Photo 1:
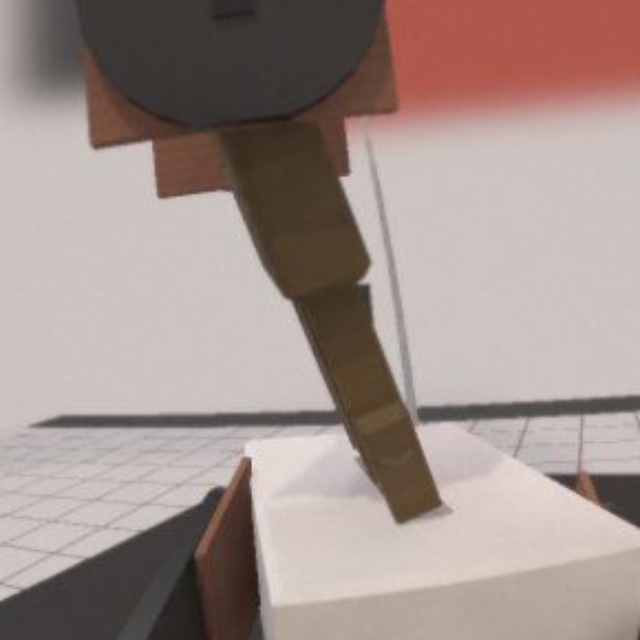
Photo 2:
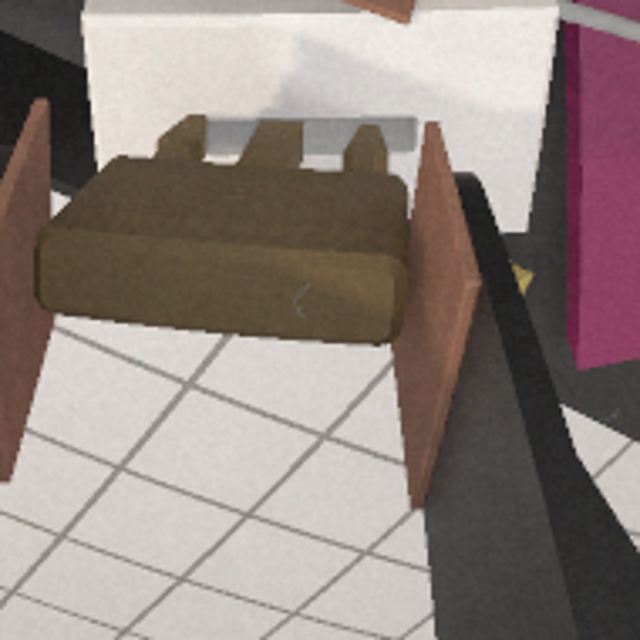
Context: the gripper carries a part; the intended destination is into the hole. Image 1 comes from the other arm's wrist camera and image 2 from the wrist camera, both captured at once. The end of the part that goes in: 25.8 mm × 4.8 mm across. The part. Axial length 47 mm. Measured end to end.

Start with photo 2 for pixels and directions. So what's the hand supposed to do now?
Tilt the part's back end 6° right and 21° away from the camera, pivoting on its leading end. Move the part 0.0033 m right and 0.0016 m away from the camera. Then guide it straight in.
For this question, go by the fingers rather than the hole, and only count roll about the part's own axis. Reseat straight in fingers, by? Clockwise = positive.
+2°
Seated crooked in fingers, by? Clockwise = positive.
-2°
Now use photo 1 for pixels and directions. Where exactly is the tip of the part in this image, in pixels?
(391, 470)
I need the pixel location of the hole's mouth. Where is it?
(396, 481)
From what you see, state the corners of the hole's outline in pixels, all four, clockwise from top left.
(352, 457), (392, 453), (457, 513), (402, 520)
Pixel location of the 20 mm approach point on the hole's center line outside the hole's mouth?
(390, 308)
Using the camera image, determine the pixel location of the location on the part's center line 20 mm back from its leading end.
(323, 304)
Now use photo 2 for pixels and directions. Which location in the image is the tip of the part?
(282, 139)
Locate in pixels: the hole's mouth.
(309, 136)
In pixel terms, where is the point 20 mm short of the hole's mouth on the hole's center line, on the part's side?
(314, 244)
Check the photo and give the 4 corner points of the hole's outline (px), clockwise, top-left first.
(199, 119), (419, 115), (416, 152), (201, 155)
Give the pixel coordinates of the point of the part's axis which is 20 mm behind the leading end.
(259, 190)
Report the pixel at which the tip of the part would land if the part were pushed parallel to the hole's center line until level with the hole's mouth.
(281, 127)
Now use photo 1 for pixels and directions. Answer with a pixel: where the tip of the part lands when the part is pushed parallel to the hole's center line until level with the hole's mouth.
(391, 491)
